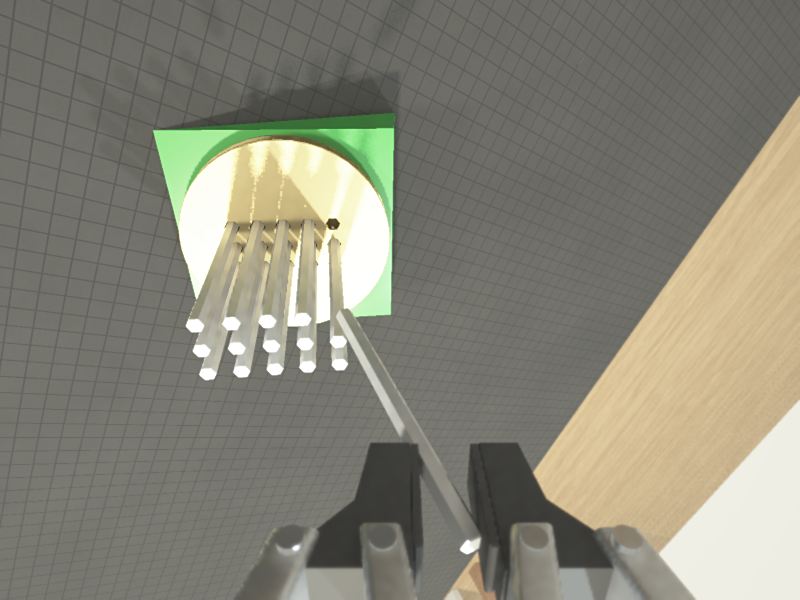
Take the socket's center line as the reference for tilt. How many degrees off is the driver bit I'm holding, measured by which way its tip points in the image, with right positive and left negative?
-15.9°
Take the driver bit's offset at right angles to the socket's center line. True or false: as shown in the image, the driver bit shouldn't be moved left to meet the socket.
False
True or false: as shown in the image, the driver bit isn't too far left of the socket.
True
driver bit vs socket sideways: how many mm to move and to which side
2 mm, left
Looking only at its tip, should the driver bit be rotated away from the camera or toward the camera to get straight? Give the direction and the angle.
Away from the camera, 1.7°
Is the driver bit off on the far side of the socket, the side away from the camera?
No
